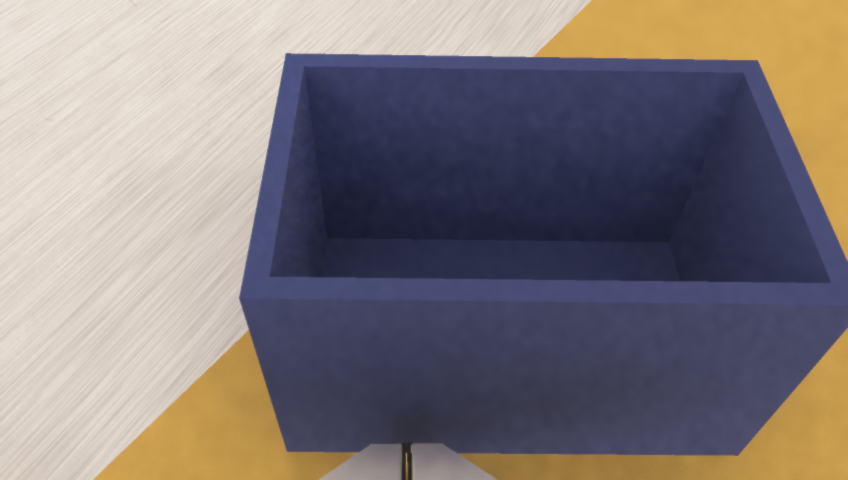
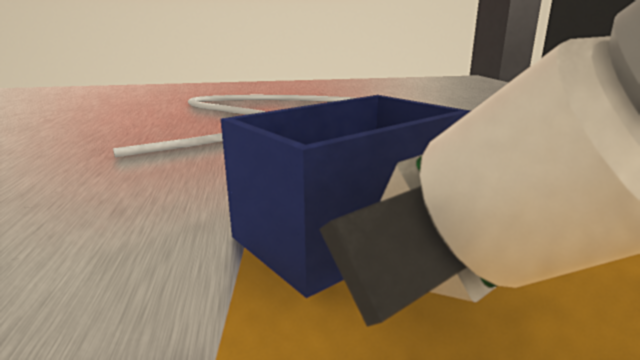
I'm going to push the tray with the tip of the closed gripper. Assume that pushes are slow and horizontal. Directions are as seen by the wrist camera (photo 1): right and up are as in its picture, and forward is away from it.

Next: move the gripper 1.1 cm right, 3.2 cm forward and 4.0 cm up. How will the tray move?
It slides, and turns clockwise by about 25° (seen from above).
